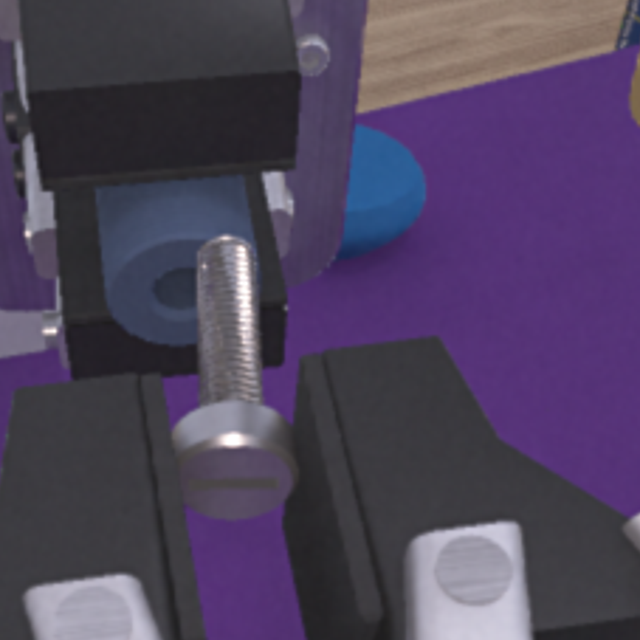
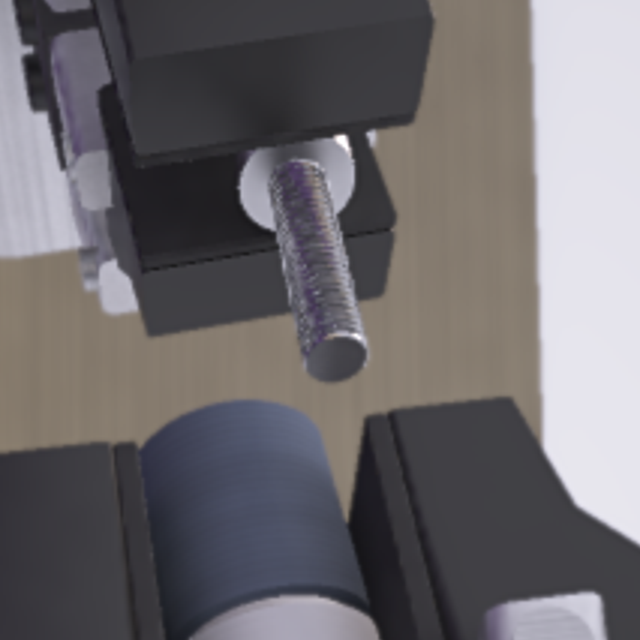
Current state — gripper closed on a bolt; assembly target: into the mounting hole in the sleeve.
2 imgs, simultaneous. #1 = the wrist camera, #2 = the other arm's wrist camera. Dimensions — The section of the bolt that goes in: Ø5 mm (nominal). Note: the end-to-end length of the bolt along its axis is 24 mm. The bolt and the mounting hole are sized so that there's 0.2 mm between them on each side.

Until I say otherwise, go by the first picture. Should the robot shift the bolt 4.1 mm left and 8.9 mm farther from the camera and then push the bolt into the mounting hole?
Not yet. Swing the bolt's rear end 5 degrees right and 5 degrees farther from the camera, pivoting on its tip. Then make that move, and push it straight in.
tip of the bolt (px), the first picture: [226, 258]
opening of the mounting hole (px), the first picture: [184, 294]
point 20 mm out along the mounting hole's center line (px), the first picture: [209, 474]
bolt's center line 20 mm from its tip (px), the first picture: [232, 442]
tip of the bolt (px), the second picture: [336, 360]
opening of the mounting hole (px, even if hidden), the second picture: [225, 461]
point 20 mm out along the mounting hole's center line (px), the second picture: [177, 260]
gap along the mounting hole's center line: 5.1 mm
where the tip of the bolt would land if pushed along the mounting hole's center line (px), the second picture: [352, 414]
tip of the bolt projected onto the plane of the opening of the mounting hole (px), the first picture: [218, 214]
